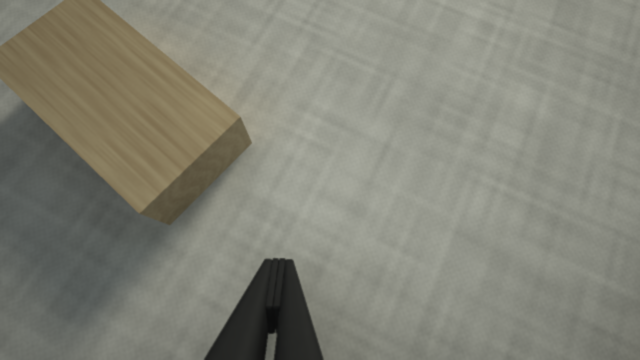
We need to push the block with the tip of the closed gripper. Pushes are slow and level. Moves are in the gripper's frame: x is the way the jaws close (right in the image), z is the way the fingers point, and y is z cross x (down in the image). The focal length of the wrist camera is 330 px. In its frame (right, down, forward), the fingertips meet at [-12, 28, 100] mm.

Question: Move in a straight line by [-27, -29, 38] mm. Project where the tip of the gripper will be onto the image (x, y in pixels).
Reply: [207, 125]

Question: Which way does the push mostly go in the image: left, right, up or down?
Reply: up

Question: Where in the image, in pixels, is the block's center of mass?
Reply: [126, 104]

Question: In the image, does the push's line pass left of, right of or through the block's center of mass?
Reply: Right of it

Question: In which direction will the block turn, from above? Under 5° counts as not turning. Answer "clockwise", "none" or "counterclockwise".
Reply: counterclockwise
